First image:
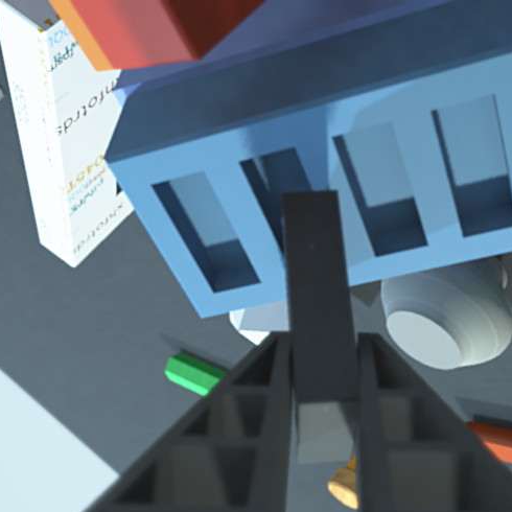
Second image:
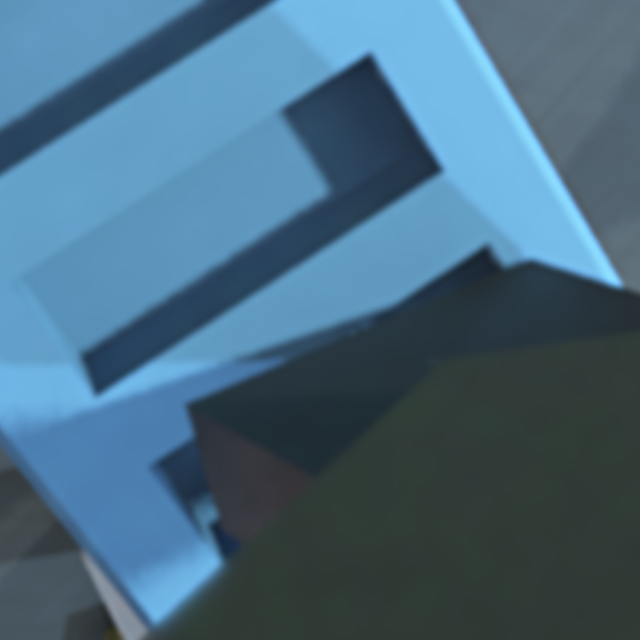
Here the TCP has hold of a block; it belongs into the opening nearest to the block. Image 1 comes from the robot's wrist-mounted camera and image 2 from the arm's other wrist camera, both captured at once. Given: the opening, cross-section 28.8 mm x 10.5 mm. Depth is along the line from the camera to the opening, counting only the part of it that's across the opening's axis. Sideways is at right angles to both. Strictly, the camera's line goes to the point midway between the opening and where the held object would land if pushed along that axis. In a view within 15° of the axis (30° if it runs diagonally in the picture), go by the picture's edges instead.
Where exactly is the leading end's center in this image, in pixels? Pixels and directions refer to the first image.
(309, 236)
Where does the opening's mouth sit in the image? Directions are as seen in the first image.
(293, 216)
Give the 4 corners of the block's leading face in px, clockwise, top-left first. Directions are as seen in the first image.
(281, 191), (337, 188), (332, 274), (285, 277)
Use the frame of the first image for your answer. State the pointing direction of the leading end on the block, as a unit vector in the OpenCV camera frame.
[-0.08, -0.86, 0.51]
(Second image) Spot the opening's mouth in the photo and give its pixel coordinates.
(356, 407)
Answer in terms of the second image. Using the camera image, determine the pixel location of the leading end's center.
(379, 388)
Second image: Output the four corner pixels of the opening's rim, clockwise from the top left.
(147, 466), (489, 241), (556, 350), (225, 570)
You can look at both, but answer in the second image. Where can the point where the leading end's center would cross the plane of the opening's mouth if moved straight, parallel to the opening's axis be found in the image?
(365, 365)
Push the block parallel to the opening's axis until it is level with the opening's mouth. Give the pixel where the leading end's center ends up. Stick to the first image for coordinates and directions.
(309, 221)
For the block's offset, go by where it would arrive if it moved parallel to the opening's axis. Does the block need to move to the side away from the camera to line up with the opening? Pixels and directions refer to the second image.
Yes
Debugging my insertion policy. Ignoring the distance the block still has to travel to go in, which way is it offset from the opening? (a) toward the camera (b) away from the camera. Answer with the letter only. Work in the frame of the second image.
a
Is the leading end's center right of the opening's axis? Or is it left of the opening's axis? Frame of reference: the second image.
Right
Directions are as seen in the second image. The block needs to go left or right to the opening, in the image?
Left
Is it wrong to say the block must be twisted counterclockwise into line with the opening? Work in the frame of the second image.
No
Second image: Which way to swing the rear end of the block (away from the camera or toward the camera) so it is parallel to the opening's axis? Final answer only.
Away
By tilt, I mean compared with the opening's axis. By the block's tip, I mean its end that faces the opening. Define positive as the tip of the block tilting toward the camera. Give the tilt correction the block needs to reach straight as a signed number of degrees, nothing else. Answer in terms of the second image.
2
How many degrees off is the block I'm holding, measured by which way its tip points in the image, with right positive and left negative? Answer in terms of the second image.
-16°
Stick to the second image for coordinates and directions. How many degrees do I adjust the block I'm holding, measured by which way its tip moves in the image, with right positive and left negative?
16°
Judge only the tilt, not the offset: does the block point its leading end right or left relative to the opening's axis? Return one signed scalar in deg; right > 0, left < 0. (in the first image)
-7
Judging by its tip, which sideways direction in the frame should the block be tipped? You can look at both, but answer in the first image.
Right
